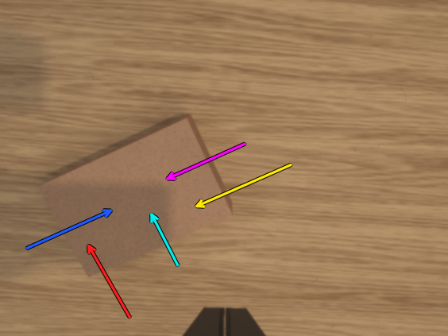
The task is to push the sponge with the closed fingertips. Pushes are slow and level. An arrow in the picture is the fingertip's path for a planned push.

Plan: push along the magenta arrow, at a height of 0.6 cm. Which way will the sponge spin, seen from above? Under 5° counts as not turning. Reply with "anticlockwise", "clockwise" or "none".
none
